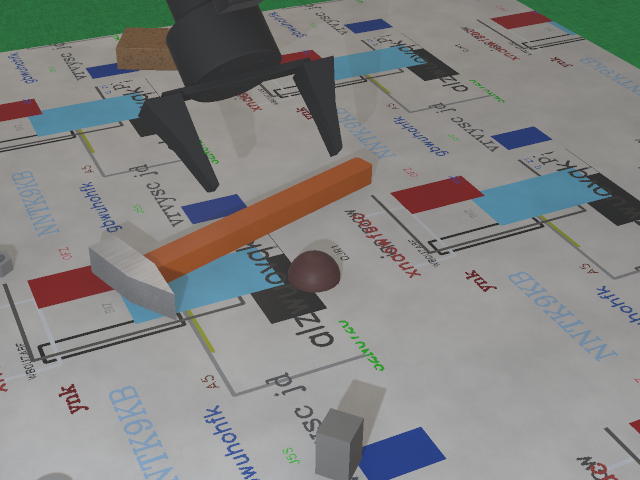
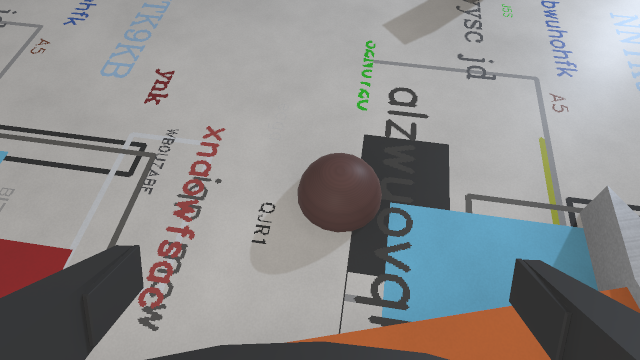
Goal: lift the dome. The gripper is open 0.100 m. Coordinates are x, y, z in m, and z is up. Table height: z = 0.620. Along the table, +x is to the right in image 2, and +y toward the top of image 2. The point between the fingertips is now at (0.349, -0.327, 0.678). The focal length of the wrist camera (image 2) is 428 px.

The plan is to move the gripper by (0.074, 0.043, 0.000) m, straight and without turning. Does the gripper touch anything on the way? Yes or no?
No

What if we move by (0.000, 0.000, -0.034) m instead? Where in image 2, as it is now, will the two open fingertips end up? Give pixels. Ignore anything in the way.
(176, 305) and (474, 316)

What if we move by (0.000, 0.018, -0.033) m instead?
(185, 253) and (464, 263)

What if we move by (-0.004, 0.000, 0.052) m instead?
(16, 149) and (600, 167)

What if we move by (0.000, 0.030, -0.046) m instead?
(198, 240) and (449, 249)

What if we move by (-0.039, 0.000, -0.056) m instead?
(91, 324) and (353, 334)
